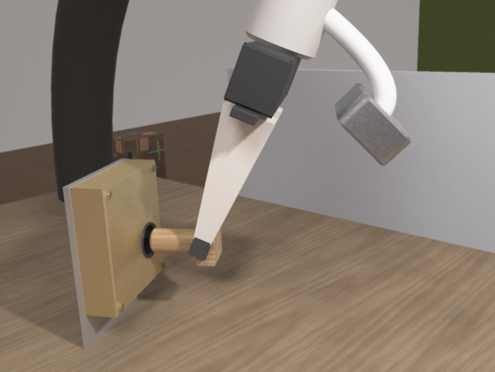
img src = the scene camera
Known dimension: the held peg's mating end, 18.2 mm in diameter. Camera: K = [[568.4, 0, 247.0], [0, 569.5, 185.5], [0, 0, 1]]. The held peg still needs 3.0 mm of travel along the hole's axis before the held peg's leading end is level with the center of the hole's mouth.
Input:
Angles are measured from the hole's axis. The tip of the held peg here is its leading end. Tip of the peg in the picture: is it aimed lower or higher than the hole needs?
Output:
lower
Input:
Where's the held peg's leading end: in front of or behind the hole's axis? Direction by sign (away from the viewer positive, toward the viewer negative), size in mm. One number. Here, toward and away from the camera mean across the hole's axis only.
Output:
-2.5
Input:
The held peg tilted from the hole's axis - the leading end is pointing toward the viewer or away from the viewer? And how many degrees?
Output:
6° toward
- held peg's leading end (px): (152, 240)
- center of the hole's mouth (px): (150, 240)
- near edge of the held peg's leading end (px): (149, 239)
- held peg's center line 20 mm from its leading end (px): (178, 240)
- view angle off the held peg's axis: 72°
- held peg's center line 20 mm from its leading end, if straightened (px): (177, 241)
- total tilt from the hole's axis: 6°
